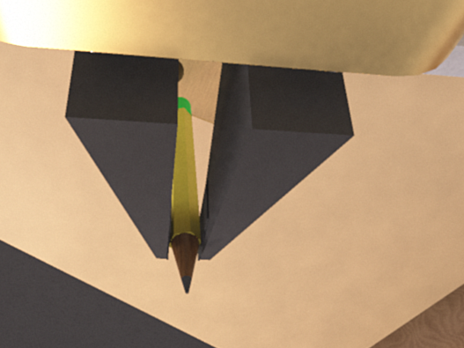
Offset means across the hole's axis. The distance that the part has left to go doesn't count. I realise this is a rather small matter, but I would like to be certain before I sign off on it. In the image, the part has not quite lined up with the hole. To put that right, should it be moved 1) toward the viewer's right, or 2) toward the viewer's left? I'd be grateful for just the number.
2
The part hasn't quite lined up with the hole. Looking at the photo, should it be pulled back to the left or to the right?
It should be pulled back to the left.
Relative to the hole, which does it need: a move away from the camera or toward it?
toward
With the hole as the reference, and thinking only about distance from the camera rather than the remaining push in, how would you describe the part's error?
Further from the camera than the target
